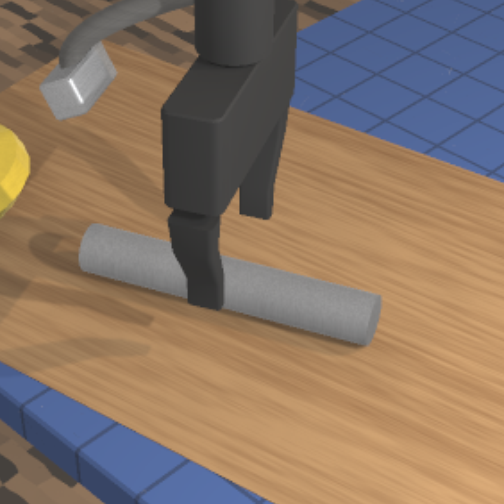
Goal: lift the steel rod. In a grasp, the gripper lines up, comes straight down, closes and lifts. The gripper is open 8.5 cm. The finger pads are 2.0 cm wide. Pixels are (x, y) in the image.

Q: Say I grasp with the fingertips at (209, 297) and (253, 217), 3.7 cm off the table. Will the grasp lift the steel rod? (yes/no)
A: no
